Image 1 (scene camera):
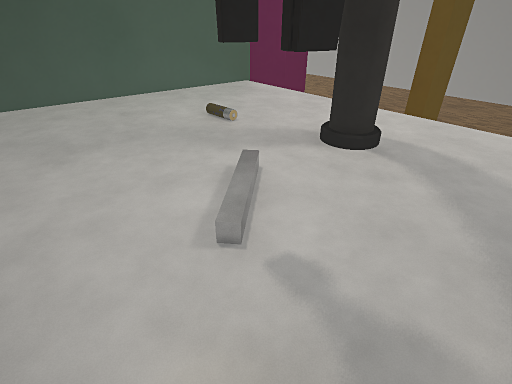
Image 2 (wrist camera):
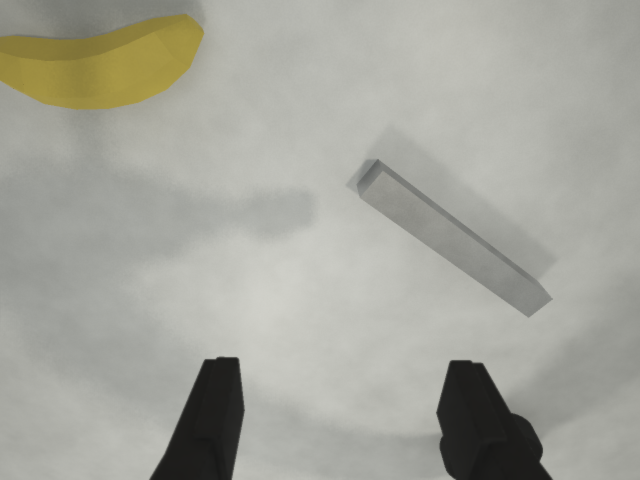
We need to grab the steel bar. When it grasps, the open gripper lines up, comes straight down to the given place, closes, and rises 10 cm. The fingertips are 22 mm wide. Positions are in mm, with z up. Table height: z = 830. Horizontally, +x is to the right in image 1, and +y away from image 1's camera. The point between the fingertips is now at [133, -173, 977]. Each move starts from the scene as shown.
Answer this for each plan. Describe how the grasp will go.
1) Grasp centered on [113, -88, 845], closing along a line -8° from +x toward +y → It's held firmly, and lifts cleanly.
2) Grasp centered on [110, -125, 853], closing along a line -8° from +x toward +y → The fingers miss it, and close on air.
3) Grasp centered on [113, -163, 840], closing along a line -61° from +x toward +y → A finger hits the steel bar on the way in.
